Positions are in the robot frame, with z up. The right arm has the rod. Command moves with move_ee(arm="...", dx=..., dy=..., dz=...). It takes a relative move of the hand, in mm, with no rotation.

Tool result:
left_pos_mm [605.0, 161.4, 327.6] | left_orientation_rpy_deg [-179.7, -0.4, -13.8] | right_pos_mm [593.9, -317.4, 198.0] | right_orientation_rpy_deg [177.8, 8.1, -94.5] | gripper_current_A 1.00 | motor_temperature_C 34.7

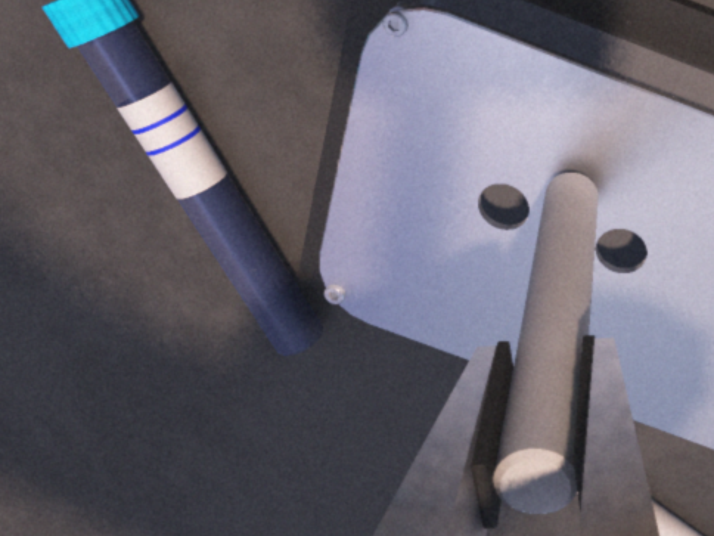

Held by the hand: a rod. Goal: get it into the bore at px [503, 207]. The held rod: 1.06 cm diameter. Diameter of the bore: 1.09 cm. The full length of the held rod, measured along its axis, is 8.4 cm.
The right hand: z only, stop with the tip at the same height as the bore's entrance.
move_ee(arm="right", dx=0.0, dy=0.0, dz=-2.6)
